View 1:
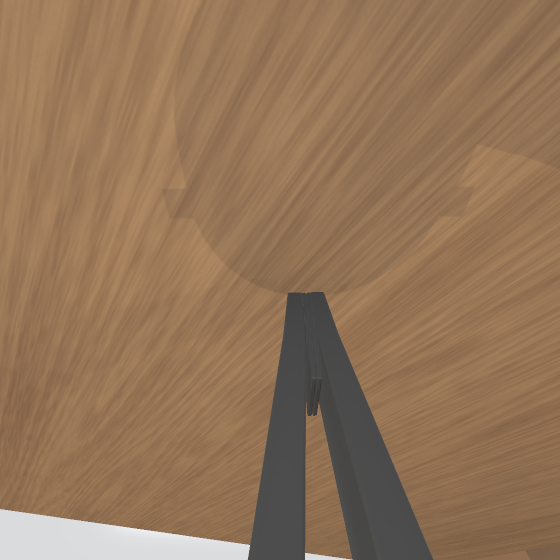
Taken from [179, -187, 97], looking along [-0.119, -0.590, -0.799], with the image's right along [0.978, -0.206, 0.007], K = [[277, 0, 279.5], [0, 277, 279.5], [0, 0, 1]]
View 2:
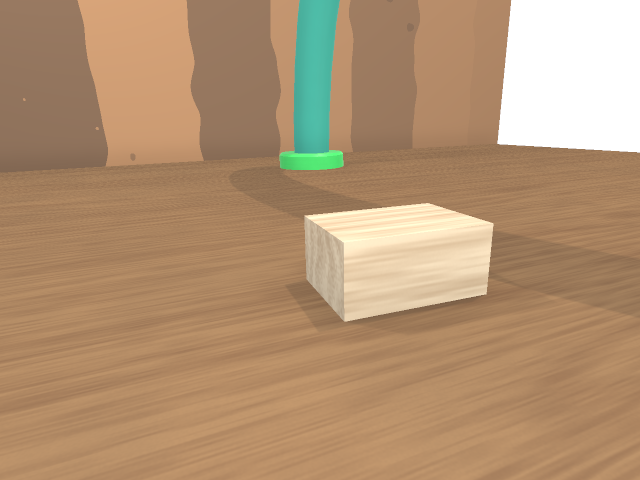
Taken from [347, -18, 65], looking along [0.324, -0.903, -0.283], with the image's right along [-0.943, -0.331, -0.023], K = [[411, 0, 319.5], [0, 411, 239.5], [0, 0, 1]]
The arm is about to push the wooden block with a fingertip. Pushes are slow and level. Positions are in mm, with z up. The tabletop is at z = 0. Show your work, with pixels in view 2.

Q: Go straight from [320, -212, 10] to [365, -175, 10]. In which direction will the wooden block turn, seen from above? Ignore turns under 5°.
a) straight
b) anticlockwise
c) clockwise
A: Center of mass: [392, 253]
Path: [525, 243] to [410, 260]
The line of the push goes through the center of mass.
That leaves almost no lever to turn it.
Answer: a
